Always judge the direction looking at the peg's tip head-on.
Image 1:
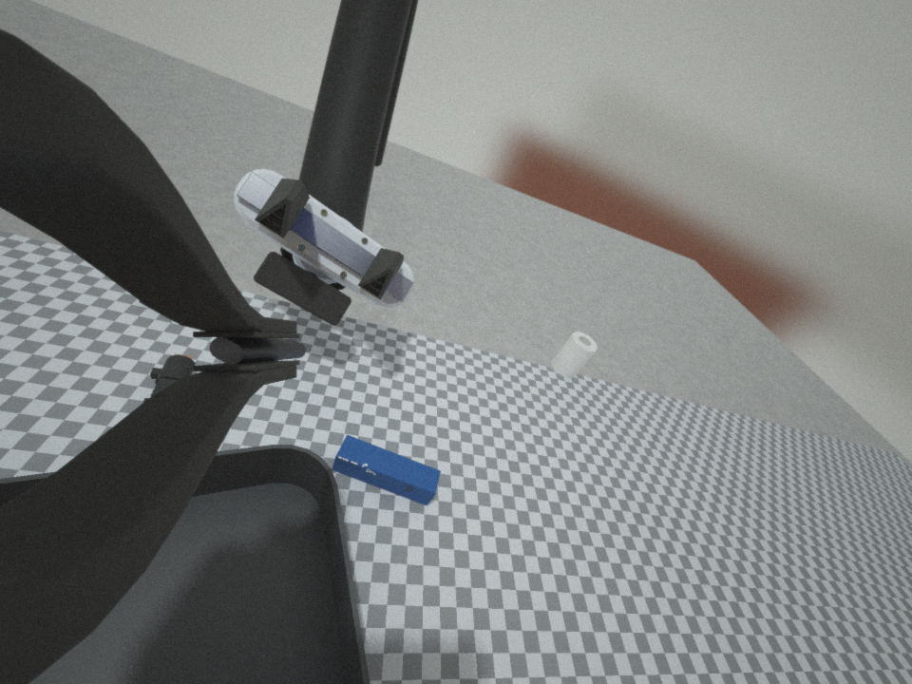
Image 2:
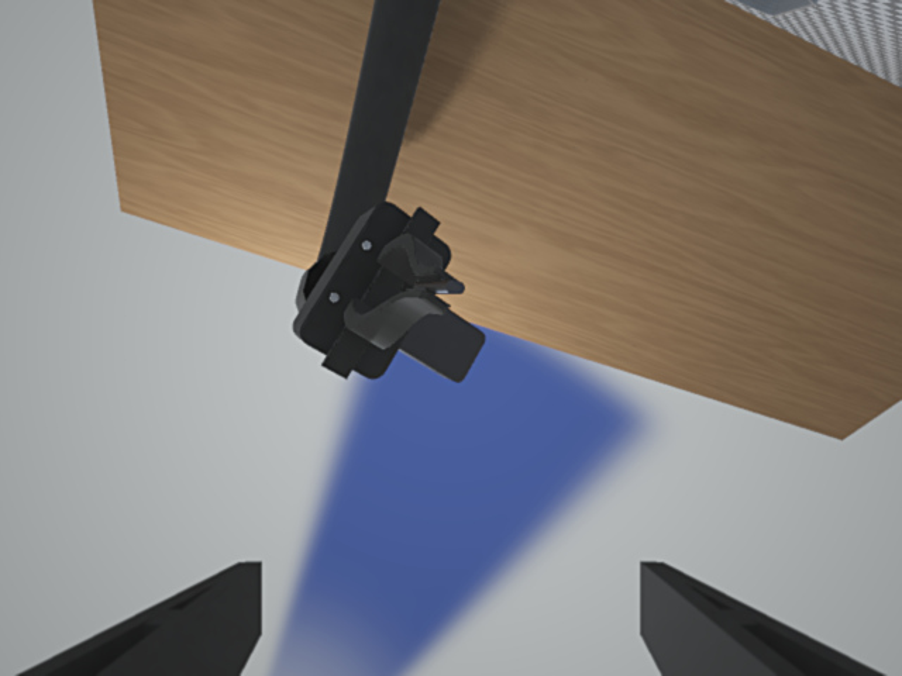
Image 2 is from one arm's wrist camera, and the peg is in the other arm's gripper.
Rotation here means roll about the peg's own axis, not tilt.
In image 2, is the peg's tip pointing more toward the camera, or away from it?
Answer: Toward

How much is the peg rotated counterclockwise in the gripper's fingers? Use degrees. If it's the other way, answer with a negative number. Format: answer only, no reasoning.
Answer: 27
